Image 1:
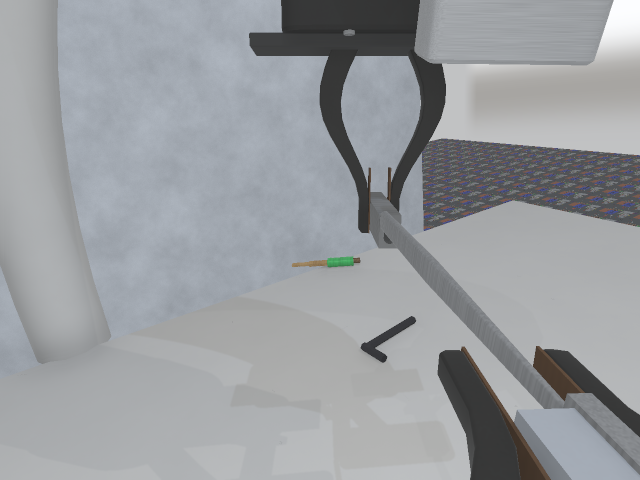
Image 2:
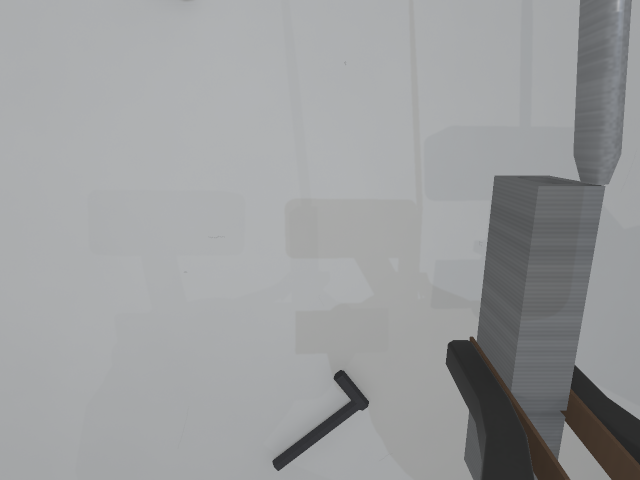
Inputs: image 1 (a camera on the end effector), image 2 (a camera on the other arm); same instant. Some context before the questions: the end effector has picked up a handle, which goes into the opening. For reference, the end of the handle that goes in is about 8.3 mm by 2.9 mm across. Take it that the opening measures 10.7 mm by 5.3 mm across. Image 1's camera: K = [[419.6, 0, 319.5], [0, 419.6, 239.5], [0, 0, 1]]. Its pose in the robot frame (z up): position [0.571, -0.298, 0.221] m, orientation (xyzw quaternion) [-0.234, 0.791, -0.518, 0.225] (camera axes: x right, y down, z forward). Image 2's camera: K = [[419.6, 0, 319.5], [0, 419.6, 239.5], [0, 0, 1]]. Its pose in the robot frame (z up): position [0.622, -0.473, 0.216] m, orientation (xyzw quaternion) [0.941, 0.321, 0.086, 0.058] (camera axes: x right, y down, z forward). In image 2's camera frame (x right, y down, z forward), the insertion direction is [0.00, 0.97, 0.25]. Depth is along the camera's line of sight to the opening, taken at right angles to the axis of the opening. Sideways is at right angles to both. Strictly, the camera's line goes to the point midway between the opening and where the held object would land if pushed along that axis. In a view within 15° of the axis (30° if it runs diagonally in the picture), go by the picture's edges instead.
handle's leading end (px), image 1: (382, 217)
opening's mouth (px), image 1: (390, 232)
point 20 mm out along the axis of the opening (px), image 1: (398, 245)
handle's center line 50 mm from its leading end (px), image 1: (420, 259)
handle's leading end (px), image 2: (594, 183)
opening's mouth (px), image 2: (543, 180)
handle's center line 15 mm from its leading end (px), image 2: (600, 70)
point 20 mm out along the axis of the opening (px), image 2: (562, 41)
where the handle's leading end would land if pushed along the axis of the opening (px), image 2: (593, 185)
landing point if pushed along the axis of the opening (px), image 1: (382, 217)

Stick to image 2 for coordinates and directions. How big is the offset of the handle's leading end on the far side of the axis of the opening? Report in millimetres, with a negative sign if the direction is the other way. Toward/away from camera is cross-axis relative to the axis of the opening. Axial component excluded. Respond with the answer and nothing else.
-4

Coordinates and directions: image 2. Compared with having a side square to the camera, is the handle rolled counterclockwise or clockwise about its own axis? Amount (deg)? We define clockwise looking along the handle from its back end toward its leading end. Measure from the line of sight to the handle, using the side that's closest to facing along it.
counterclockwise, 30°

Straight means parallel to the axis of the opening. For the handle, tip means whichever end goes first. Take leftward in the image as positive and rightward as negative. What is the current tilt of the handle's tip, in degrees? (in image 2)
-5°

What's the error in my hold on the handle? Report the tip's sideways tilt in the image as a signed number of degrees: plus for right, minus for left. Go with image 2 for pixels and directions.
5°
